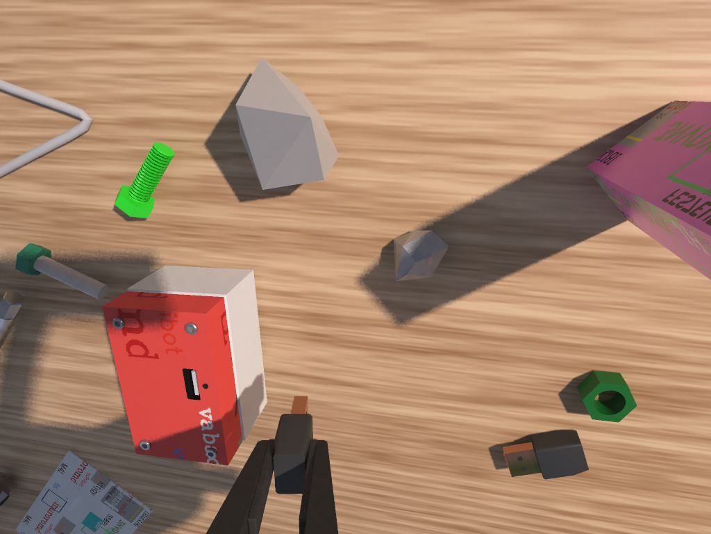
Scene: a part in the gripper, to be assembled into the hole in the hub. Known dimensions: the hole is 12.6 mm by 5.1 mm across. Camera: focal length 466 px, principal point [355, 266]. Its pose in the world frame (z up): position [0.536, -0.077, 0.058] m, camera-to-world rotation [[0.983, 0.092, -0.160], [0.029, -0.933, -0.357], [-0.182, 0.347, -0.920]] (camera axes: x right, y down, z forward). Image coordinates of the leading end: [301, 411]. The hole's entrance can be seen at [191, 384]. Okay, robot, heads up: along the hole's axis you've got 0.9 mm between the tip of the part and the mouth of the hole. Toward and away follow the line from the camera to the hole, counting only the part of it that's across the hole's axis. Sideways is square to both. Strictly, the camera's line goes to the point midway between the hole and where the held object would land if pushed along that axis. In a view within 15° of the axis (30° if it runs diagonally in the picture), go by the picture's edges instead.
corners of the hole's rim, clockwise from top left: [182, 368], [195, 369], [200, 400], [187, 399]
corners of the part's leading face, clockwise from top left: [294, 395], [307, 395], [308, 426], [295, 426]
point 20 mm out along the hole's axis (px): [158, 422]
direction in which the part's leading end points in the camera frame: [0.00, -0.29, 0.96]
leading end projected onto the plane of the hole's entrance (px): [302, 409]

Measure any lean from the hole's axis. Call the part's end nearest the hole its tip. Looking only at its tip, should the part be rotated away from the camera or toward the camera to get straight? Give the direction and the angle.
Toward the camera, 9°

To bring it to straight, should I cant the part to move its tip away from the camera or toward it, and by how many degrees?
Tip toward the camera, 9°

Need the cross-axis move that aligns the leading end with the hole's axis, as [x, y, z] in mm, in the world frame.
[-39.9, 3.7, 0.0]

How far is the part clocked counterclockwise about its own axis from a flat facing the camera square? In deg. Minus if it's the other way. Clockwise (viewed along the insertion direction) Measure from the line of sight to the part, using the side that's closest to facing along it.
+11

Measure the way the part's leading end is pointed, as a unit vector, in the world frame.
[-0.18, -0.07, -0.98]

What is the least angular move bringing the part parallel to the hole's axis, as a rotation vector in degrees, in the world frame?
[4, -10, 0]

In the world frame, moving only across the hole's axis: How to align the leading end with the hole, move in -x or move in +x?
-x

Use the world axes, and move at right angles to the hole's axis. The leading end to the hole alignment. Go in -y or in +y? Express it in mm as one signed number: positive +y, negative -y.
+4

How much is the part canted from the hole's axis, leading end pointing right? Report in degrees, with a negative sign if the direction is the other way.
-7

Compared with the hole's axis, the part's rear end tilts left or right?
right
